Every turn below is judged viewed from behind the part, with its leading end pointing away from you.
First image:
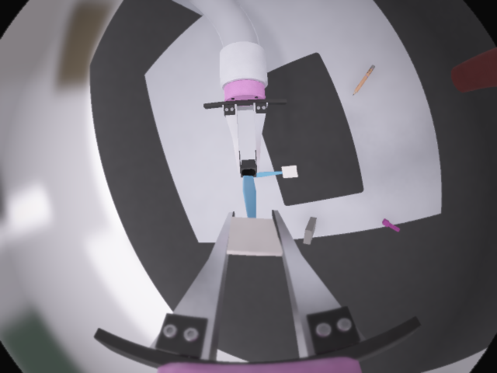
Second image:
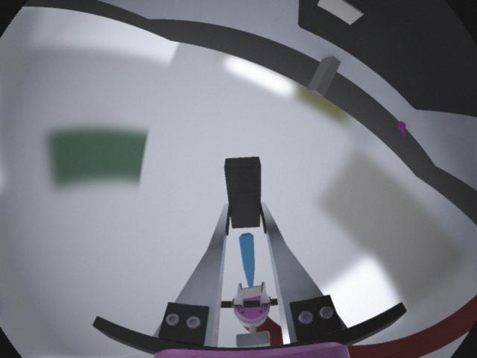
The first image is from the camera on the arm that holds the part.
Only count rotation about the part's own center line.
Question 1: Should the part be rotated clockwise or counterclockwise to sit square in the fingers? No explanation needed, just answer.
Counterclockwise
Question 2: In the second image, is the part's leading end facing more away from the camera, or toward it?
Toward
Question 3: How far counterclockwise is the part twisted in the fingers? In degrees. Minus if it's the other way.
-7.2
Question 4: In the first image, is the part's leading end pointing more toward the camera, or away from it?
Away
